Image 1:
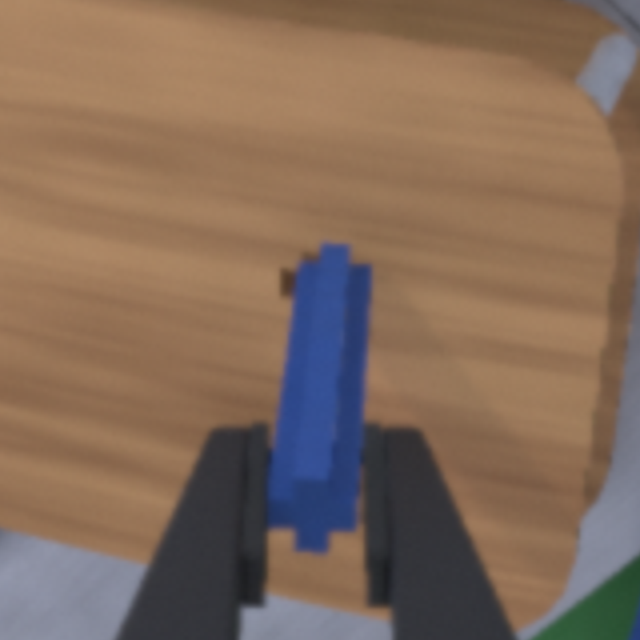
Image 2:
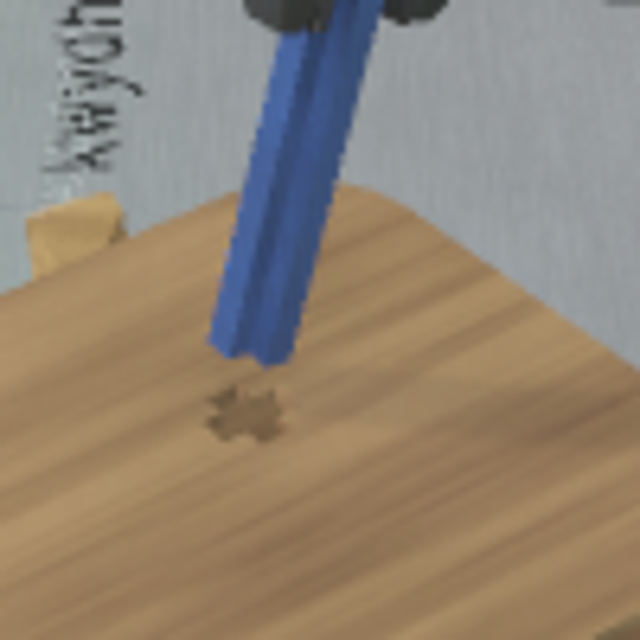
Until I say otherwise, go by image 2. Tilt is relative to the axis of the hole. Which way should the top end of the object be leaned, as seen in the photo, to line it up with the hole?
Left
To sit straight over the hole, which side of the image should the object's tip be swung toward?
Right
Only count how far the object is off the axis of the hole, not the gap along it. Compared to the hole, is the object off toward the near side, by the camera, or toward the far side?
Toward the far side, 6 mm.
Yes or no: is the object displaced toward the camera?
No
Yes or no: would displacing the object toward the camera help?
Yes
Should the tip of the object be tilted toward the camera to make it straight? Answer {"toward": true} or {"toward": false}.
{"toward": false}
